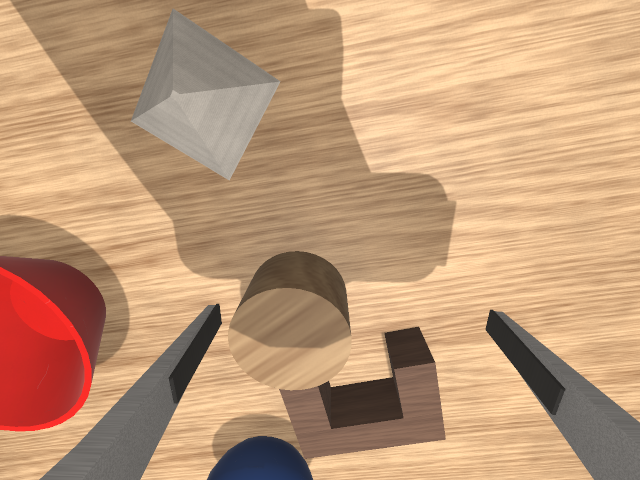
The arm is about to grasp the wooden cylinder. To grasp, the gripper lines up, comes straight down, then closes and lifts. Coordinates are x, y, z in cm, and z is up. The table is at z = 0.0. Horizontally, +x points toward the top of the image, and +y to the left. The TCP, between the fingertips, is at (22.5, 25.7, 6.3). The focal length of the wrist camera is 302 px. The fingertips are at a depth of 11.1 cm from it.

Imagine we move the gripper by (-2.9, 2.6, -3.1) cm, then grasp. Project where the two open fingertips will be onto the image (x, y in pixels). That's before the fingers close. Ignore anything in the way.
(197, 327) and (392, 332)

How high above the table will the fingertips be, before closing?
3.3 cm

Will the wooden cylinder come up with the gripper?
Yes.
